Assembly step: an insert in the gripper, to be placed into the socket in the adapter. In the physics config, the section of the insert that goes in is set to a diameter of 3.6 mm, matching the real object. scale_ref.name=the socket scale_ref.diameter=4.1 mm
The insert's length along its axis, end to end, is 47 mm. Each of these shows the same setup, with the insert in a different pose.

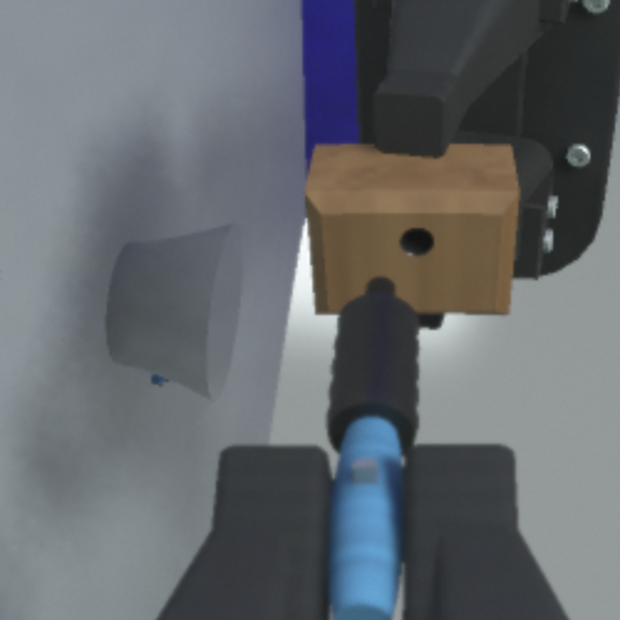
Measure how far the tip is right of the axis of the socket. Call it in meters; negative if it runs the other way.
-0.004
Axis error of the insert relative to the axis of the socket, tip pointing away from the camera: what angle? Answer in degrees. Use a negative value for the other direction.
0
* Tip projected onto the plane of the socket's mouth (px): [384, 241]

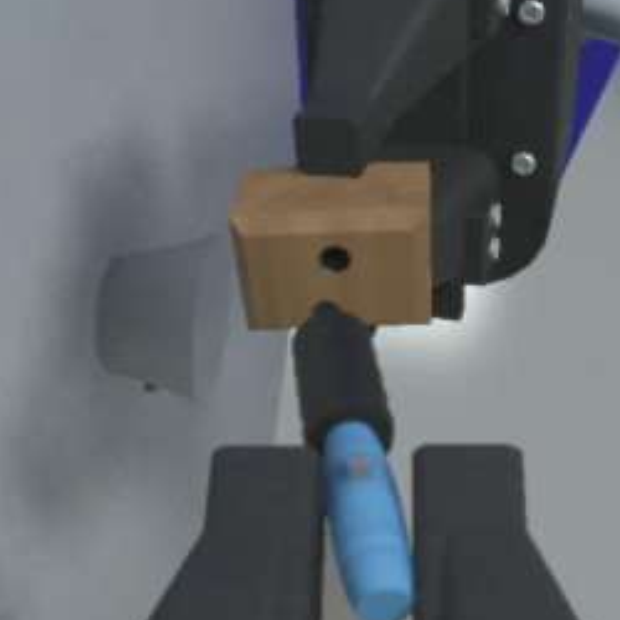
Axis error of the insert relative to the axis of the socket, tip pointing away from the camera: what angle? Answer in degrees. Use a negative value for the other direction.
7
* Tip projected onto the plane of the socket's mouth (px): [335, 245]

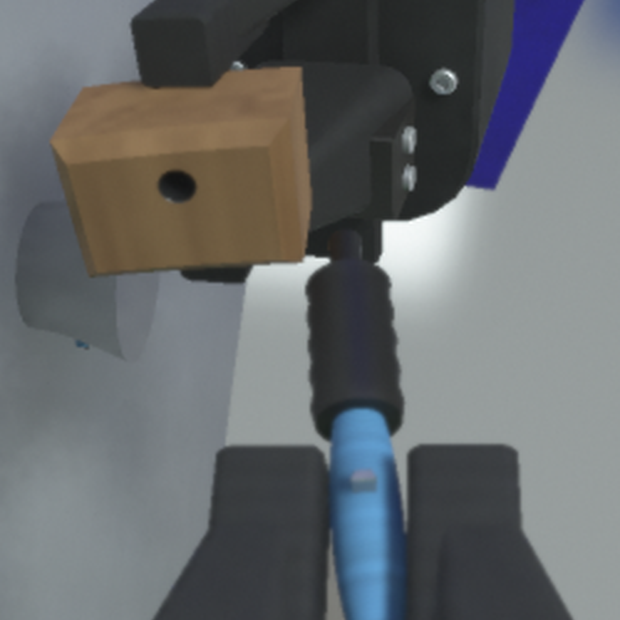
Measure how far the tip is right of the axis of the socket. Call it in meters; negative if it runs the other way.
0.020
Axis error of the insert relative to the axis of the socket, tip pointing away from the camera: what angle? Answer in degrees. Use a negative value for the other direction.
-8
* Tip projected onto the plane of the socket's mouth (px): [344, 237]

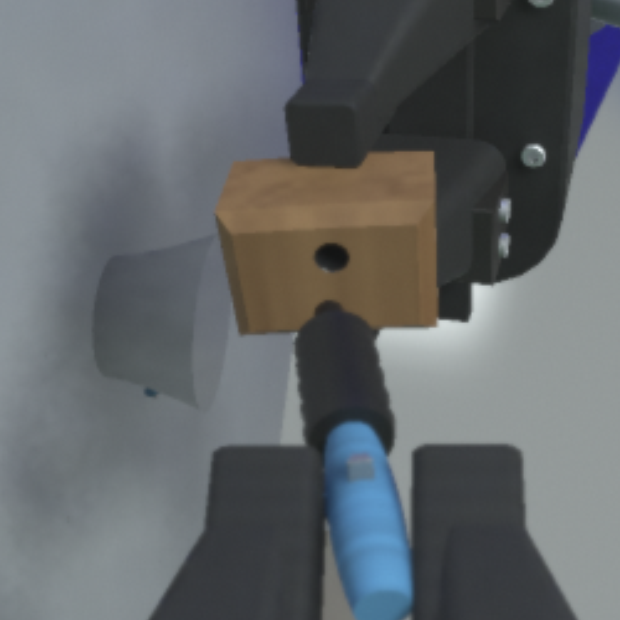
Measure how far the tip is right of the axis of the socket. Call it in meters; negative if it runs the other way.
0.001
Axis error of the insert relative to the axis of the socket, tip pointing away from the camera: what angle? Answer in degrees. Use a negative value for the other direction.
7
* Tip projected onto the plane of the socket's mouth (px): [333, 280]

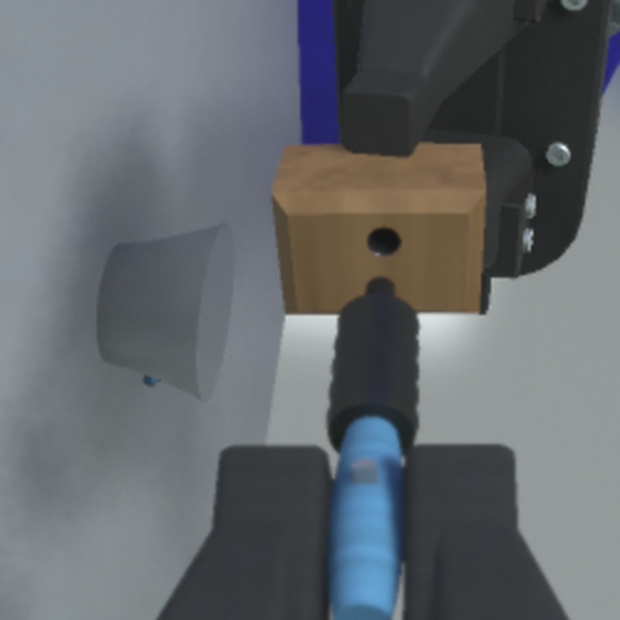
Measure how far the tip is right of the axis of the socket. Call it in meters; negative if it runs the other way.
0.000
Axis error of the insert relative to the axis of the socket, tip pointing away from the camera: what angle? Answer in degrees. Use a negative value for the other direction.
0
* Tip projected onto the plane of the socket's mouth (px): [383, 241]

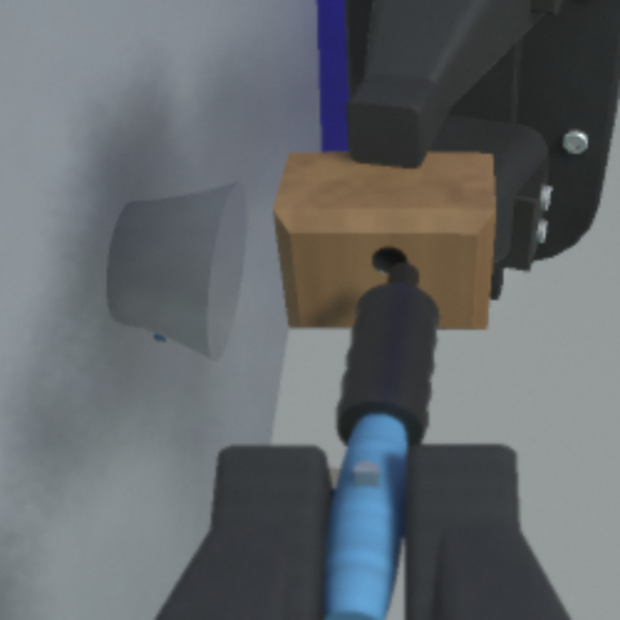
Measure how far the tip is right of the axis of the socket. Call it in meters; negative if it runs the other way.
0.002
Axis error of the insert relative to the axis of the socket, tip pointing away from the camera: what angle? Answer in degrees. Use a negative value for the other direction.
0
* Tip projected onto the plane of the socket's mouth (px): [405, 245]

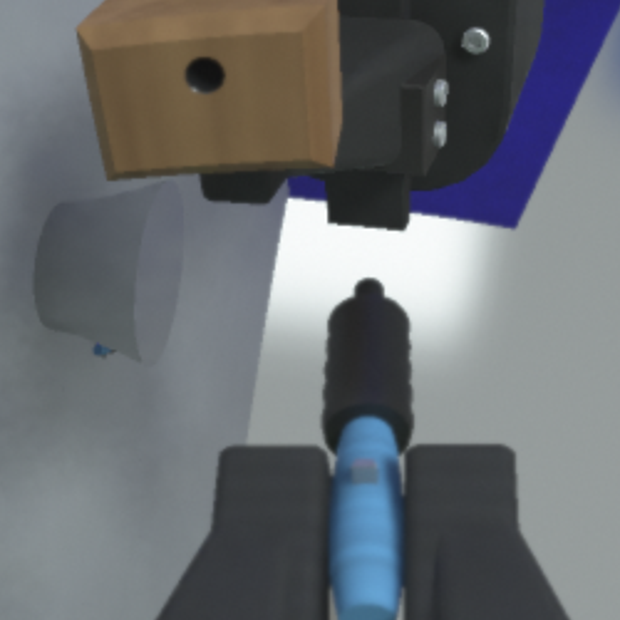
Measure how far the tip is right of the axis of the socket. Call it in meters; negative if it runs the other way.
0.024
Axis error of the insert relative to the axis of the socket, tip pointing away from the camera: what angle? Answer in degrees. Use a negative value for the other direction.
1
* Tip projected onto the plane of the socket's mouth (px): [370, 276]
